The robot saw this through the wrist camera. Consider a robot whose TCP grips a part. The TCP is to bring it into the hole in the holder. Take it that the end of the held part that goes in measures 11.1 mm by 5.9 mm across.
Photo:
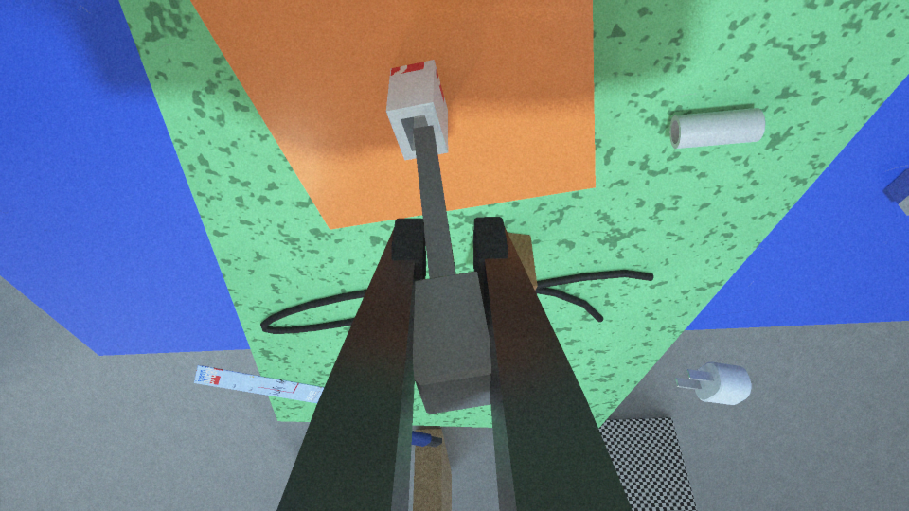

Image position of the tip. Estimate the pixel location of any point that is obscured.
(425, 141)
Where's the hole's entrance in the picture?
(418, 133)
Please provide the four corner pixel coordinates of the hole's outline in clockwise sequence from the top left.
(400, 119), (424, 114), (435, 147), (412, 151)
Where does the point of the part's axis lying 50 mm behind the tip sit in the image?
(443, 272)
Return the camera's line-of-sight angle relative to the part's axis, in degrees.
38°
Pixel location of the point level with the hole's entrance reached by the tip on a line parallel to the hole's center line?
(426, 131)
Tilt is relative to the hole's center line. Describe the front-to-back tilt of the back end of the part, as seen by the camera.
Leaning toward the camera
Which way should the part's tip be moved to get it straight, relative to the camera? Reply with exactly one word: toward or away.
toward
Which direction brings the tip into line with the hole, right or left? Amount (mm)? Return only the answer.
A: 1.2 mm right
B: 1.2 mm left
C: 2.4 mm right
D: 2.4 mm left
D
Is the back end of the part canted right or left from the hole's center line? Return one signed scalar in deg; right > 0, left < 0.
6
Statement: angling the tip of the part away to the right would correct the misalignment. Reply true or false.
true
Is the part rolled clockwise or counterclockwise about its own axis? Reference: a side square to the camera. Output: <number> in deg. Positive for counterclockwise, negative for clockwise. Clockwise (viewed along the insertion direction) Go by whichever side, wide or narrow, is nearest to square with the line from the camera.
2
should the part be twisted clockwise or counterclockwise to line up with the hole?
counterclockwise
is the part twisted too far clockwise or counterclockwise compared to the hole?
clockwise
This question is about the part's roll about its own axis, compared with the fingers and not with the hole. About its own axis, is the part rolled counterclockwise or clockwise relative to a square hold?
Counterclockwise
